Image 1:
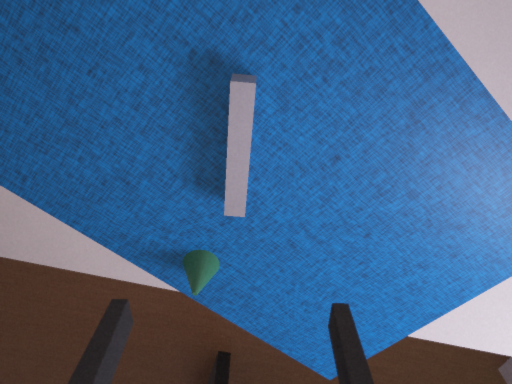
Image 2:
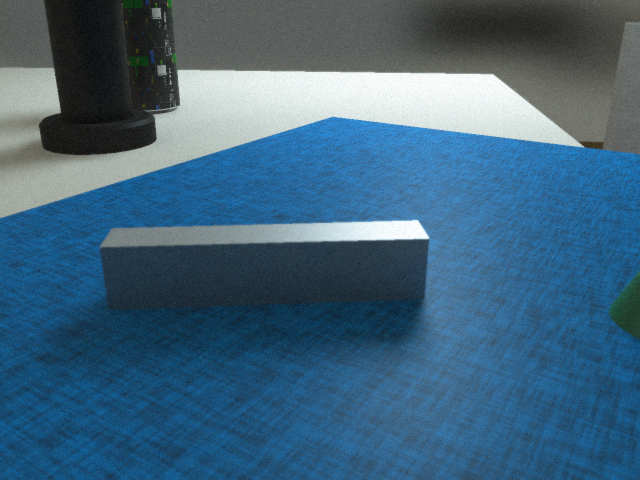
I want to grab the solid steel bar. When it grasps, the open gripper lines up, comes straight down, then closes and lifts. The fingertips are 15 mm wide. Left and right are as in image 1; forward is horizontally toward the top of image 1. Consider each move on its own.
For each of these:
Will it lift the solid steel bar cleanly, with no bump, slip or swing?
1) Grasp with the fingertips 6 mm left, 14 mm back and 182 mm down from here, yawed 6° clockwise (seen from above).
Yes.
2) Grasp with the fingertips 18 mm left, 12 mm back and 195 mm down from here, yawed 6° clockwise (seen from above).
Yes.
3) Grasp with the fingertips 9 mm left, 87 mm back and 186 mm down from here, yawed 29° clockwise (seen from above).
No.
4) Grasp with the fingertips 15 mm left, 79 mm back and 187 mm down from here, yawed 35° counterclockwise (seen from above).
No.
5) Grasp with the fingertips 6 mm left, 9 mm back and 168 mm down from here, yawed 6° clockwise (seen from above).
No.
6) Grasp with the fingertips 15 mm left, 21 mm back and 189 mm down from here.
Yes.
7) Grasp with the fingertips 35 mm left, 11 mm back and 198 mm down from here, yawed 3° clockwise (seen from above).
Yes.
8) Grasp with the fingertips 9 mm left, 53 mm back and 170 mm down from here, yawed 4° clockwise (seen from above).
No.
